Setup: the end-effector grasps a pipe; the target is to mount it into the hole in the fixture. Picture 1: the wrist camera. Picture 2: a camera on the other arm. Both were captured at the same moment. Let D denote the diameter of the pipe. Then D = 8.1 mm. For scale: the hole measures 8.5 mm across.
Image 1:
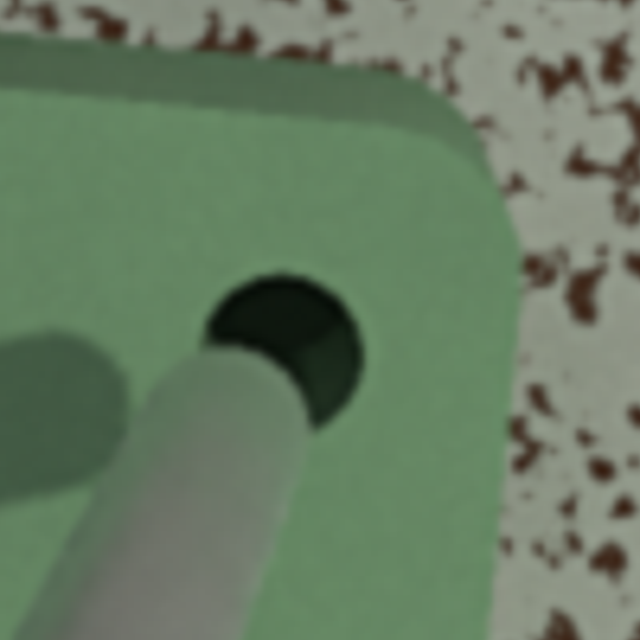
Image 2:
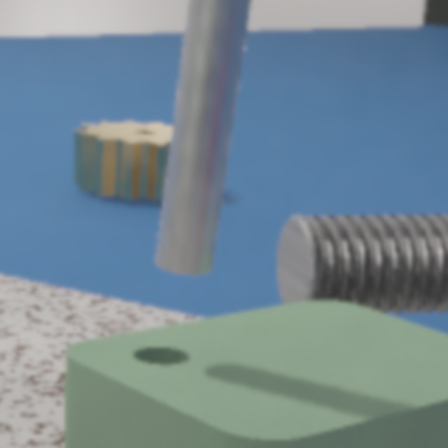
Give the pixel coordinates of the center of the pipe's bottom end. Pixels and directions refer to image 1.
(225, 432)
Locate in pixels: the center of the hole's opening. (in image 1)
(281, 356)
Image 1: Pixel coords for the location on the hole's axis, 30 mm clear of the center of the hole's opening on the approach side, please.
(281, 491)
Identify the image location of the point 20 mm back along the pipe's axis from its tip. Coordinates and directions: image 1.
(173, 546)
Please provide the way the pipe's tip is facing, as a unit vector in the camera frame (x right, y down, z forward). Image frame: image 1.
[0.09, -0.02, 1.00]
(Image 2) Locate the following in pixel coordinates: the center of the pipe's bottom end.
(183, 266)
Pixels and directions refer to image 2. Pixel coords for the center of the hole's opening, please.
(161, 355)
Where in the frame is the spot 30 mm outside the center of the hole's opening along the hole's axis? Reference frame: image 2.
(170, 147)
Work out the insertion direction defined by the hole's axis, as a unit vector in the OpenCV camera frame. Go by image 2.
[-0.05, 0.93, 0.37]
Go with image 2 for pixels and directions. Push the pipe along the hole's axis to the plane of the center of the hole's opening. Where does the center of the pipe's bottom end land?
(178, 359)
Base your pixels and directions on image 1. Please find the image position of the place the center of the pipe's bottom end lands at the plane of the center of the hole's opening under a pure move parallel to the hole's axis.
(229, 374)
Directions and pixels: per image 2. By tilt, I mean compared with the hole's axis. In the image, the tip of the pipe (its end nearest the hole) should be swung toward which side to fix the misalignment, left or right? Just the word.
right
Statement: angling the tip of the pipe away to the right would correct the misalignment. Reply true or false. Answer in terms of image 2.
true
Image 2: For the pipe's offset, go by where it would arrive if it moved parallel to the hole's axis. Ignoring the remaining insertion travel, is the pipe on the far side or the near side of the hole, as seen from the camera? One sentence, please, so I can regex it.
It is on the near side.
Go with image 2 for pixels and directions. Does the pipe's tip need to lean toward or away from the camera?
It needs to lean toward the camera.
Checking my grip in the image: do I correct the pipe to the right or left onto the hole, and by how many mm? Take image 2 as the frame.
Left, 2.5 mm
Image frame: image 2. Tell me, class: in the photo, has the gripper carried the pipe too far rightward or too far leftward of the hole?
It has carried it too far rightward.
